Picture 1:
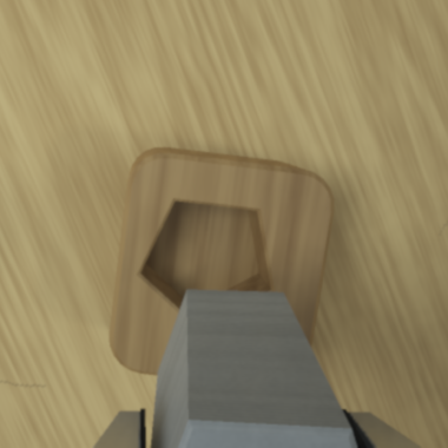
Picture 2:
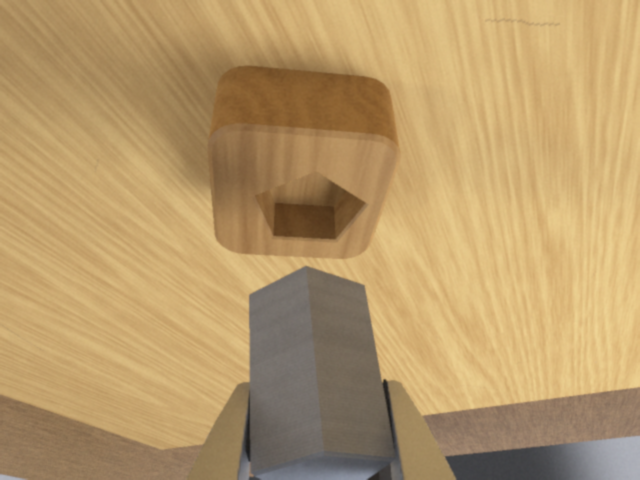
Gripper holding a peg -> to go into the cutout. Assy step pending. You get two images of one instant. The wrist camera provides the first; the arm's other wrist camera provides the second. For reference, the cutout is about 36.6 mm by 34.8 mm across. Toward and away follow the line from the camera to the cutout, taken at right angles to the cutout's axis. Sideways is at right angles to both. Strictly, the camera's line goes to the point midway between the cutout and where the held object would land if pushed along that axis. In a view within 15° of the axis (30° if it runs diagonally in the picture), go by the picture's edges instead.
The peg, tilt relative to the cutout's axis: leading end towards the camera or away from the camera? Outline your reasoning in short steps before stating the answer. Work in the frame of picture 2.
Leading end at x=307, y=297
30 mm back along its center line: x=317, y=404
If it were straight, that would be at x=307, y=406
The difference has a component of 1.5 px towards the camera
At about 1.29 px/mm, that's 1.5 / 1.29 = 1.2 mm
Its back end leans asin(1.2 / 30) = 2° that way, so its leading end points away from the camera
So: away

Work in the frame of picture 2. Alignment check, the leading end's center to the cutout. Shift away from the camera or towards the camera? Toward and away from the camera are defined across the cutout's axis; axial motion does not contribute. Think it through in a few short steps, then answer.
Picture 2: leading end at x=307, y=297, cutout at x=309, y=212
Picture 1: leading end at x=232, y=350, cutout at x=208, y=261
Let g be the gap along the axis, d the offset away from picture 2's camera, and s the offset to the right in picture 2
s ≈ -0.7 mm
In picture 2 it looks 23.5 mm out along the axis: 0.78 g + 0.63 d = 23.5
In picture 1 it looks 18.5 mm out along the axis: 0.3 g - 0.86 d - 0.41 s = 18.5
Solving: g = 36.9 mm, d = -8.3 mm
So: away

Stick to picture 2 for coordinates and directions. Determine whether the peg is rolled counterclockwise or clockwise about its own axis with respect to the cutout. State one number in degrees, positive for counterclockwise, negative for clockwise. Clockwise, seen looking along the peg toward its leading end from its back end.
7

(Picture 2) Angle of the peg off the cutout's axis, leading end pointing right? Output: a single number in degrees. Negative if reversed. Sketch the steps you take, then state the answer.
Leading end at x=307, y=297
30 mm back along its center line: x=317, y=404
If it were straight, that would be at x=307, y=406
The difference has a component of 9.5 px right
At about 4.15 px/mm, that's 9.5 / 4.15 = 2.3 mm
Its back end leans asin(2.3 / 30) = 4° that way, so its leading end points left
So: -4

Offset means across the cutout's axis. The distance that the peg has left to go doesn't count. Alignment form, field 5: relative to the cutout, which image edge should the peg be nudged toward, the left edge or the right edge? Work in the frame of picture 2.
Right edge

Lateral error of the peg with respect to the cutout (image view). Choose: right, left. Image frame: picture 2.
Left
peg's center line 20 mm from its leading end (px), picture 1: x=243, y=406
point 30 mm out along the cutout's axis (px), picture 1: x=225, y=299
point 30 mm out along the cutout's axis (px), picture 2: x=309, y=290
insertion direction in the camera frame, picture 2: [-0.02, -0.81, 0.58]
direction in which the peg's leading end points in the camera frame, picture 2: [-0.10, -0.79, 0.61]
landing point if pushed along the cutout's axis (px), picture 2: x=306, y=196
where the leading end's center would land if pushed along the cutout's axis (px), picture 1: x=210, y=291
